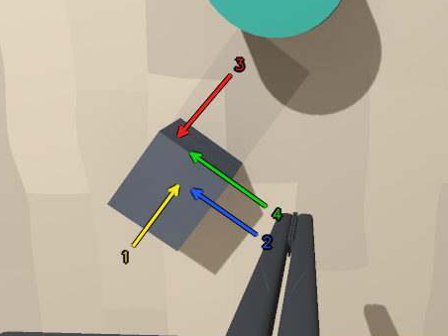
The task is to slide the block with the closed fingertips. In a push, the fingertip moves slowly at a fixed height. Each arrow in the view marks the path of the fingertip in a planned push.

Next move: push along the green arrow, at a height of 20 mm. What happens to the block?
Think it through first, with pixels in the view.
The push goes from (265, 206) to (191, 153).
In the view, it goes mostly left.
The center of mass is at (178, 182).
The push's line passes above the center of mass.
Pushing left, above the center of mass, turns it counterclockwise.
Answer: It slides, and turns counterclockwise by about 40° (seen from above).
